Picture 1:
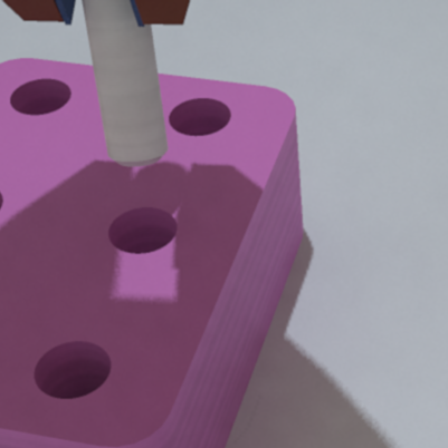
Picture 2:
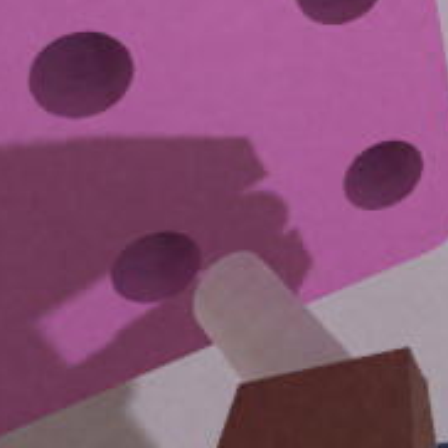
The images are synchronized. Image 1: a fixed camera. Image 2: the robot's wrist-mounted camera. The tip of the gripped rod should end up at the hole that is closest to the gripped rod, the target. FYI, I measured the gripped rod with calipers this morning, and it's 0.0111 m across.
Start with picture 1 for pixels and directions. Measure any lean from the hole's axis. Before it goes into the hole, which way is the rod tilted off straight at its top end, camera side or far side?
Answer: Far side
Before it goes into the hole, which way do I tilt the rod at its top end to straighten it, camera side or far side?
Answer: Camera side
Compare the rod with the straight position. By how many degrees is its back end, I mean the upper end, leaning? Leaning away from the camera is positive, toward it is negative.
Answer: +18°
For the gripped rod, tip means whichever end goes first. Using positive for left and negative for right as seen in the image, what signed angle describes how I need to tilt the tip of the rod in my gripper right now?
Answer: -3°
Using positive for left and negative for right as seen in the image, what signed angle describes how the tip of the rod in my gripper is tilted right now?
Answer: 3°
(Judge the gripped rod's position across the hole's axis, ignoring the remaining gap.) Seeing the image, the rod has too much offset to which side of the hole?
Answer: The right
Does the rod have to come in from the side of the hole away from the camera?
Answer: Yes
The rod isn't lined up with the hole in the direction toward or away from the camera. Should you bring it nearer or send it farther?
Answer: Nearer
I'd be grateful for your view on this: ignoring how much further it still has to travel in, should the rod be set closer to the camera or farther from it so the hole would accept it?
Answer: closer
